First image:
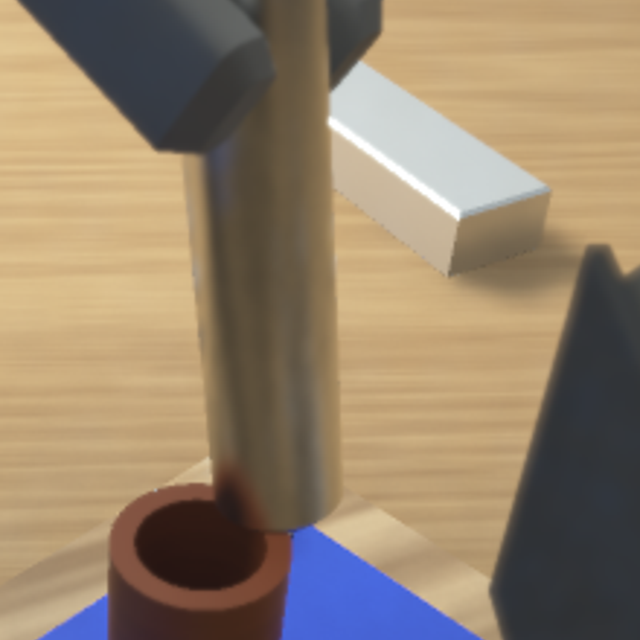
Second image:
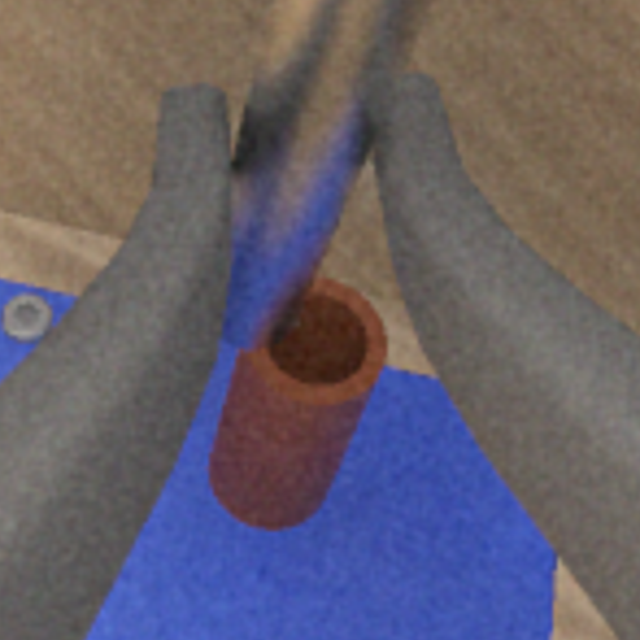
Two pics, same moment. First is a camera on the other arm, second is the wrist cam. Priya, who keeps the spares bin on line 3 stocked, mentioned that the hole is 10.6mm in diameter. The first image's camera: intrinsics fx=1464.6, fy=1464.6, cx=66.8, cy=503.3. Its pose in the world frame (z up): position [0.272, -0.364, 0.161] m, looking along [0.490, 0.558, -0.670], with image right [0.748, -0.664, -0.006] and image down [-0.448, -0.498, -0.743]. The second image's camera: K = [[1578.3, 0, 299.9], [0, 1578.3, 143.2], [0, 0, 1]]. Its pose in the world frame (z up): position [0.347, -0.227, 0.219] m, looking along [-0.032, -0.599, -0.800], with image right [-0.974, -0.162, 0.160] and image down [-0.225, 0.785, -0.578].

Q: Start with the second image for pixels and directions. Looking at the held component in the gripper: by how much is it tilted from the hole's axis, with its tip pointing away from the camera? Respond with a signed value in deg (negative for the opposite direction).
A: 10

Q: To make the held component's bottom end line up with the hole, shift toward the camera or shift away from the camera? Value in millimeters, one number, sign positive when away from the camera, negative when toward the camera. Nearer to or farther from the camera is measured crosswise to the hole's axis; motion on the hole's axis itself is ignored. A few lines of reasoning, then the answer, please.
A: The second image: tip at (249, 304), hole at (316, 338)
The first image: tip at (279, 504), hole at (200, 543)
Let g be the gap along the axis, d the offset away from the second image's camera, and s the offset to the right in the second image
s ≈ -7.5 mm
In the second image it looks 1.0 mm out along the axis: 0.5 g + 0.86 d + 0.04 s = 1.0
In the first image it looks 3.7 mm out along the axis: 0.73 g - 0.5 d - 0.47 s = 3.7
Solving: g = 0.9 mm, d = 1.0 mm
Answer: -1.0

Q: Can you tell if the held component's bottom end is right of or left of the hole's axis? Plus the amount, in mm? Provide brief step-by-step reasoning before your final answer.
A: Tip at (249, 304), hole at (316, 338)
Gap along the axis ≈ 0.9 mm
Pushed straight in, it lands at (248, 308)
Its miss has a component of 73.7 px left
Scale that way ≈ 9.88 px/mm
Offset = 73.7 / 9.88 = 7.5 mm
Answer: left, 7.5 mm

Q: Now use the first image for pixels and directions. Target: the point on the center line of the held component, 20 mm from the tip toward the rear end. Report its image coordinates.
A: (264, 283)

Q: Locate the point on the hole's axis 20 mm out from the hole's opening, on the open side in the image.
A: (215, 338)

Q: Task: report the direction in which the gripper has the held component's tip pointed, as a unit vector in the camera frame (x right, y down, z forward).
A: [0.13, 0.82, 0.56]

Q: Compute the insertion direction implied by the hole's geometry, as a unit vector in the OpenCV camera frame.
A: [0.01, 0.74, 0.67]

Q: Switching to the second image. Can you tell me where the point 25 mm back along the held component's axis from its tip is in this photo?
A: (281, 208)

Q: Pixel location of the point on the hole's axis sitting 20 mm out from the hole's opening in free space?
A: (353, 232)

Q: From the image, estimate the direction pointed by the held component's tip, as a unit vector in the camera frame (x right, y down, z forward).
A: [-0.14, 0.42, 0.90]

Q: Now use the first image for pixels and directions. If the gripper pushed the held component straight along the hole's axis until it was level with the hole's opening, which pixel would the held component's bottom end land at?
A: (278, 512)

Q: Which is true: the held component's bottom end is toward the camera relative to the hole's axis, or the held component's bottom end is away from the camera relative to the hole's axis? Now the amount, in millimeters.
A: away, 4.6 mm

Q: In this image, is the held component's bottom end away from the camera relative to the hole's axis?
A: yes

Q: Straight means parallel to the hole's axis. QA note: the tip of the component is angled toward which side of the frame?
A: Right

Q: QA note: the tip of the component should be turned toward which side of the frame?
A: Left
